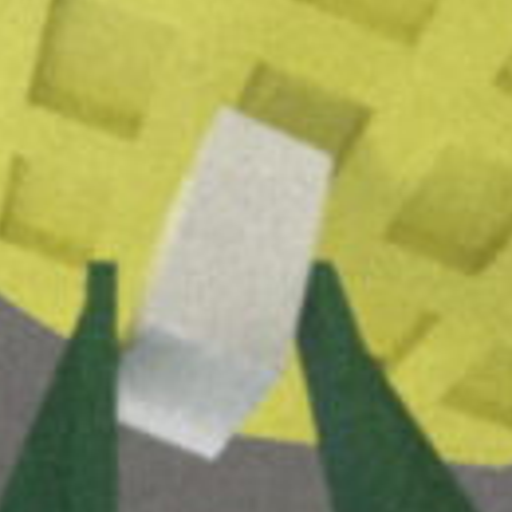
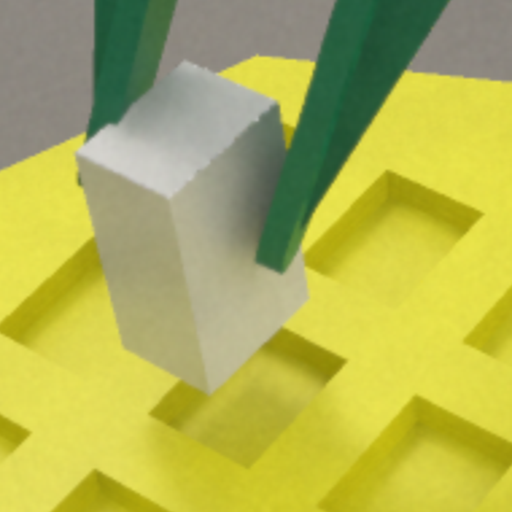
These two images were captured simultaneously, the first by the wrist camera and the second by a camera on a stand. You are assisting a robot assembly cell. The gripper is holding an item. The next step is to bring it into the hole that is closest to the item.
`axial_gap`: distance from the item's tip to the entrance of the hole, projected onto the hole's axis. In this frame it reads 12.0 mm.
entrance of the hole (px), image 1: (287, 141)
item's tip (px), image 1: (248, 182)
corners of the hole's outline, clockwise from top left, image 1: (257, 60), (377, 109), (313, 212), (205, 170)
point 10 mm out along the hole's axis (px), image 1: (278, 183)
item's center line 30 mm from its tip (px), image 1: (200, 334)
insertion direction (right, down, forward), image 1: [0.26, -0.75, 0.61]
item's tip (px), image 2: (216, 324)
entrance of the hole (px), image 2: (248, 386)
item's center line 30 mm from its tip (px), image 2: (187, 178)
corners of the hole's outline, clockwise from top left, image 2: (248, 309), (349, 360), (248, 469), (146, 413)
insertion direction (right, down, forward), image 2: [0.08, 0.68, 0.73]
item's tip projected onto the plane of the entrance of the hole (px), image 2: (225, 375)
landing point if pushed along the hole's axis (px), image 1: (261, 131)
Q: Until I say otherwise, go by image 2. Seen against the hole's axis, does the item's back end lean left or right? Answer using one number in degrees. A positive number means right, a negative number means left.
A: -1
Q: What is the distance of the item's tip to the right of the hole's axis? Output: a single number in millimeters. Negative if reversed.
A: -3.3
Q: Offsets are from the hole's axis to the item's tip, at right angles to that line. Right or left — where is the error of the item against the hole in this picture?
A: Left
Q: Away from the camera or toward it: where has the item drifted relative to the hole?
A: Away from it
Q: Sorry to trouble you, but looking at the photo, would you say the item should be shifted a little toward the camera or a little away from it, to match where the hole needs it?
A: toward
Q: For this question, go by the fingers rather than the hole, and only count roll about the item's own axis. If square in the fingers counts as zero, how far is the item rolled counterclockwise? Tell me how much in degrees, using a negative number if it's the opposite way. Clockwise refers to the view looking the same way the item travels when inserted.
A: -16
